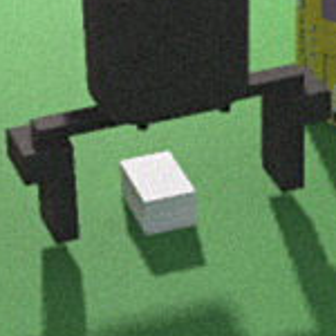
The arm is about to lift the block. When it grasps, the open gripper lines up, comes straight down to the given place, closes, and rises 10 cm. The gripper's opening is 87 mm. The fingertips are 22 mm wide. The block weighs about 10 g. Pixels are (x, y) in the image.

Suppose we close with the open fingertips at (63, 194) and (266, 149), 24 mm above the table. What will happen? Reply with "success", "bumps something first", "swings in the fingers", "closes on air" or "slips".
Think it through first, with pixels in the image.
Way in: clear.
Between the pads: nothing. They close 8 mm short of it.
Answer: closes on air
